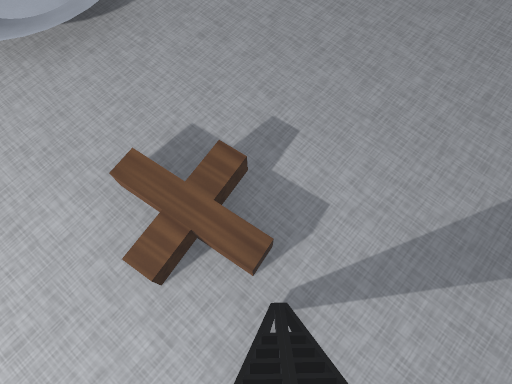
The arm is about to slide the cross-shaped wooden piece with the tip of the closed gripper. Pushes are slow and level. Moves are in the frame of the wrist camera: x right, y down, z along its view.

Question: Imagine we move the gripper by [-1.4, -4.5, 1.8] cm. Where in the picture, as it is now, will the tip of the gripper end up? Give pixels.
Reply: [250, 217]

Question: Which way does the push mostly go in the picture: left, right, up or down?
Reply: up

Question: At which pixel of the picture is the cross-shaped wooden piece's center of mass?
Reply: [191, 210]

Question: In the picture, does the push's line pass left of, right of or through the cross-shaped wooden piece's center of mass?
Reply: Right of it

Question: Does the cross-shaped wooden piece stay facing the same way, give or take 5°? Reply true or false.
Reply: false

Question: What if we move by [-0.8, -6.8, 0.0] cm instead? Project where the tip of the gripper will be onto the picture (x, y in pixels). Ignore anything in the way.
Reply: [263, 173]

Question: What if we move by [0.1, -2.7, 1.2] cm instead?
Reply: [278, 250]
